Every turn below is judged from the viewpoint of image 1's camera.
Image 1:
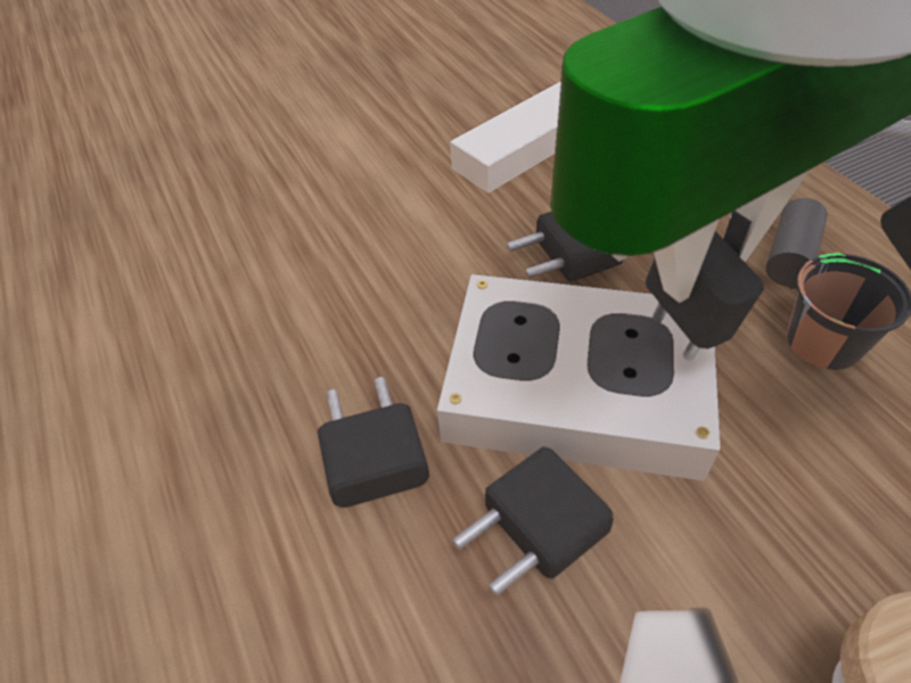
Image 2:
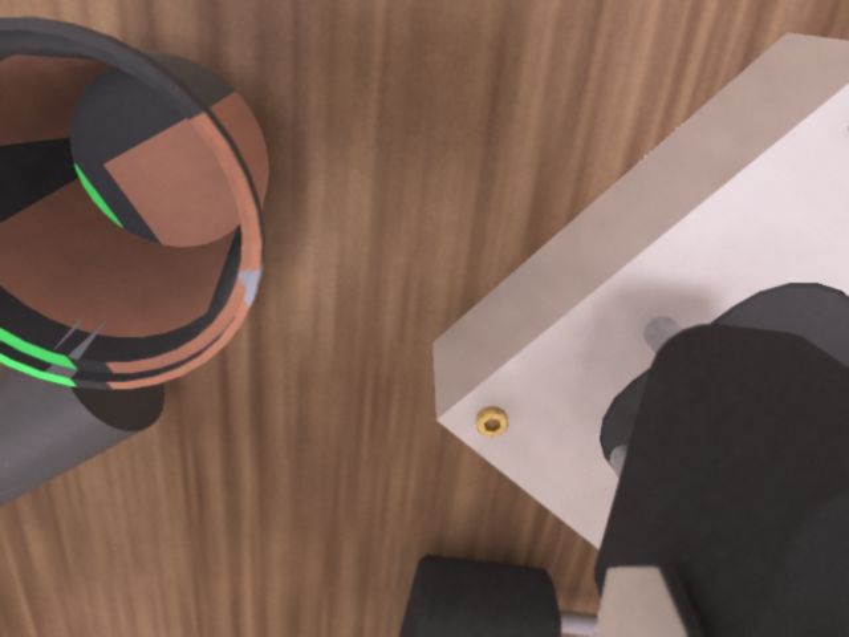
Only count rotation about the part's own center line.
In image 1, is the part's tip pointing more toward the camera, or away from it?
Away
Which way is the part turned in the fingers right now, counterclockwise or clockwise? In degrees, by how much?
Clockwise, 7 degrees
